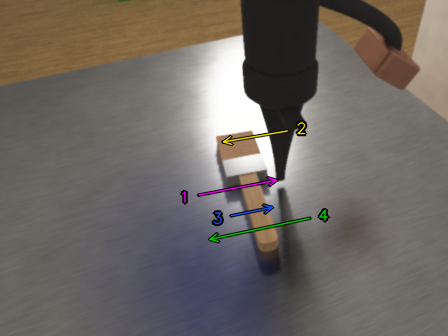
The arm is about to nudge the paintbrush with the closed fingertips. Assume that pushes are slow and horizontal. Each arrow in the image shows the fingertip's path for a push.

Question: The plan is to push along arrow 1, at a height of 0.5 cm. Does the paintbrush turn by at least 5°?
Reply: Yes.
